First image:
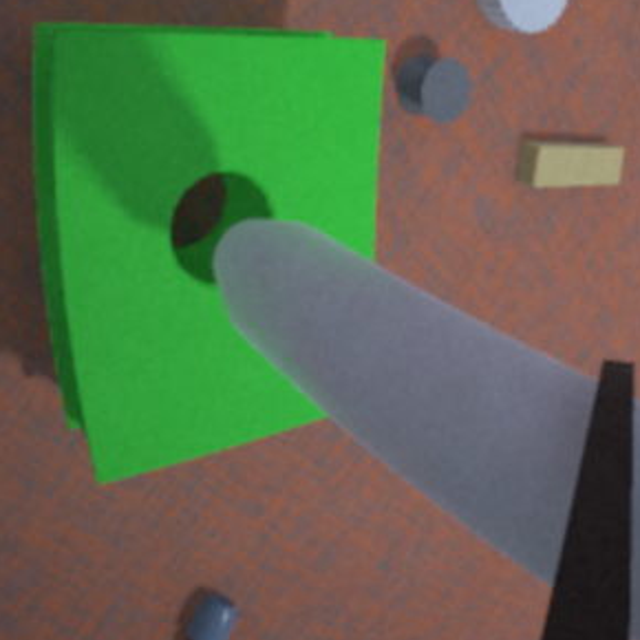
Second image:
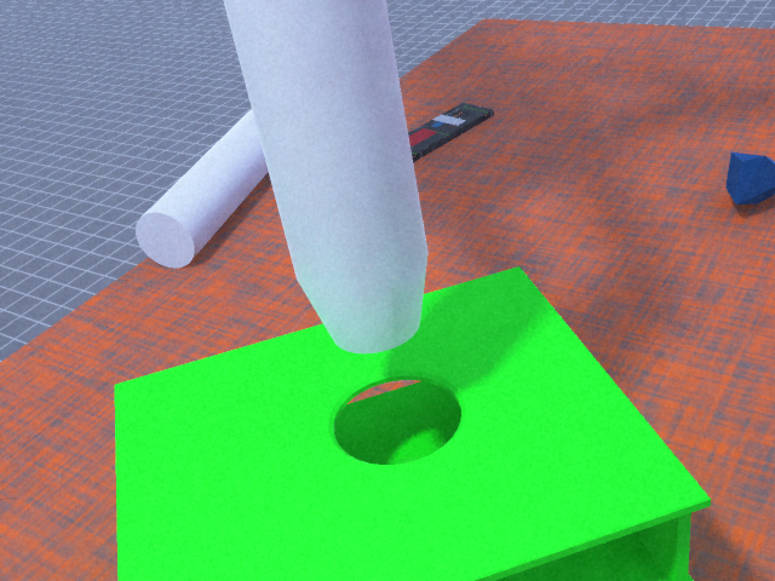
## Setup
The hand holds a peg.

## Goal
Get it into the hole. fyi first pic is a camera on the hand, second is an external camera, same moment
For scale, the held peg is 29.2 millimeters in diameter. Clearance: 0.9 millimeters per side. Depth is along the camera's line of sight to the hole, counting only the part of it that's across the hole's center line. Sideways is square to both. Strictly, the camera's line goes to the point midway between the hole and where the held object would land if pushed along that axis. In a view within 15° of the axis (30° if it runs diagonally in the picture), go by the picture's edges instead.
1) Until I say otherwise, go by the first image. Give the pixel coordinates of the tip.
[252, 260]

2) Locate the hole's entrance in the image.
[223, 229]

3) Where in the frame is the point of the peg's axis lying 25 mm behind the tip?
[299, 297]

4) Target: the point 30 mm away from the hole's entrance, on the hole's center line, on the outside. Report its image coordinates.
[275, 265]

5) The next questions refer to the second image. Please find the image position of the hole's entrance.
[396, 414]

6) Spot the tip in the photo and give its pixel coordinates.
[375, 327]

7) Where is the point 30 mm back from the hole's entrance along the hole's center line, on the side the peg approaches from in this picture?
[375, 313]

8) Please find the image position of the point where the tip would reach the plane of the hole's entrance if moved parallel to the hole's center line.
[392, 406]

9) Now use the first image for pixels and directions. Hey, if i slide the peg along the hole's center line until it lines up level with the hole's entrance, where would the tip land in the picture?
[212, 231]

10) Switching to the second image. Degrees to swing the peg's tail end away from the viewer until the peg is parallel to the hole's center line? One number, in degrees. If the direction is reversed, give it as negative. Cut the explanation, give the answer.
-3

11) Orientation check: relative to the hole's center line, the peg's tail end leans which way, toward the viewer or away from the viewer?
away

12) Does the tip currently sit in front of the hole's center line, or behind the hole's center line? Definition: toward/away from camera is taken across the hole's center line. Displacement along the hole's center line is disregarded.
behind

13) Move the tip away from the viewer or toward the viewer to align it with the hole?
toward

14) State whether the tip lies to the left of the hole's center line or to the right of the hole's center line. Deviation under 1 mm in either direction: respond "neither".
neither

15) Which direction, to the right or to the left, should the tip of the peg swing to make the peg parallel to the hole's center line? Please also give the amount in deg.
left, 1°

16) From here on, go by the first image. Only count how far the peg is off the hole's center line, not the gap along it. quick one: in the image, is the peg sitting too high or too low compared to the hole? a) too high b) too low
b

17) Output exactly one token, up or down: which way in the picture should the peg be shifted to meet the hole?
up
